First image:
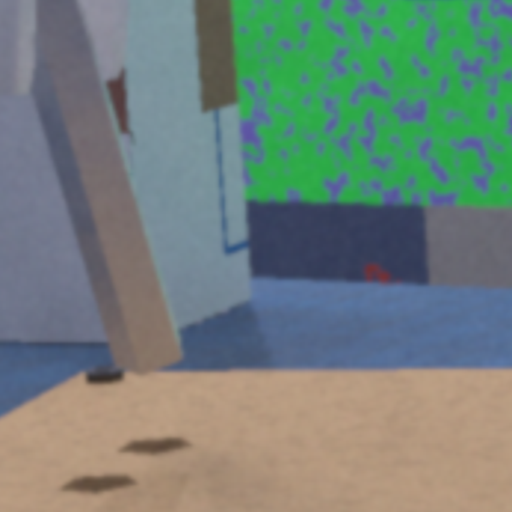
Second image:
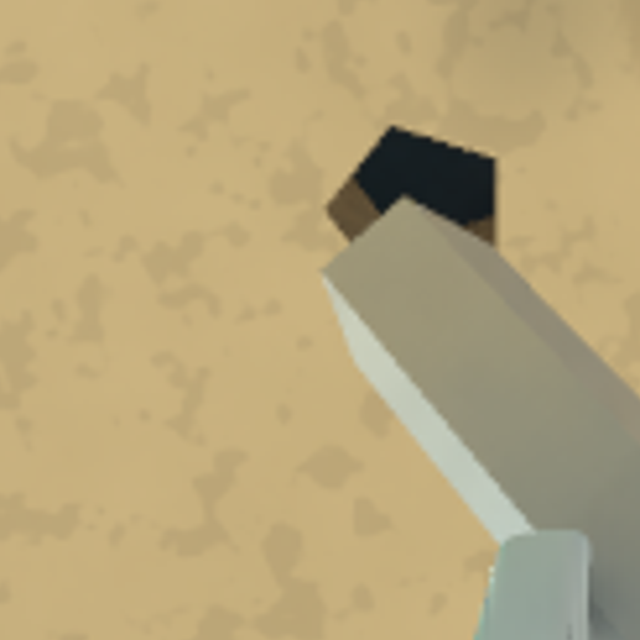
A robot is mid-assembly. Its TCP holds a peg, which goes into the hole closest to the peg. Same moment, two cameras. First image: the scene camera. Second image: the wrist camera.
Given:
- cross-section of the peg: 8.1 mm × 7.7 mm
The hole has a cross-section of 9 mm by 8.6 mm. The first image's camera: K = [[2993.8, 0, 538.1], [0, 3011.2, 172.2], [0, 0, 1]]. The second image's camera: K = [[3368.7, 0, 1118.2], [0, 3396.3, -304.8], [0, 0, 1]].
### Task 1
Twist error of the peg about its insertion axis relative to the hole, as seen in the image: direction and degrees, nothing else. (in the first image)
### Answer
clockwise 16.8°

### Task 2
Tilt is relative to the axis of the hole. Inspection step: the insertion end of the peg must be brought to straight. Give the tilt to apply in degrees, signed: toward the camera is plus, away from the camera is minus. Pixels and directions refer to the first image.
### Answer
19.5°

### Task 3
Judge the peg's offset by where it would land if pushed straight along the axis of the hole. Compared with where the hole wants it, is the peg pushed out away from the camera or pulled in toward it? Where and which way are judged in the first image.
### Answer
Pulled in

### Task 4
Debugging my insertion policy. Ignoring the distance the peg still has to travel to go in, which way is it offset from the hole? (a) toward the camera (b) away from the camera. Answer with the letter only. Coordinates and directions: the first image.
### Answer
a

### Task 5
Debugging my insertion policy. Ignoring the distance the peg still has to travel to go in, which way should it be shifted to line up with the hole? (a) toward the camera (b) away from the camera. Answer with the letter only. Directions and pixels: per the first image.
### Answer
b

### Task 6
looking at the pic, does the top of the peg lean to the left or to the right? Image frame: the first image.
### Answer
left

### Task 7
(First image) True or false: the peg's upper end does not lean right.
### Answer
true
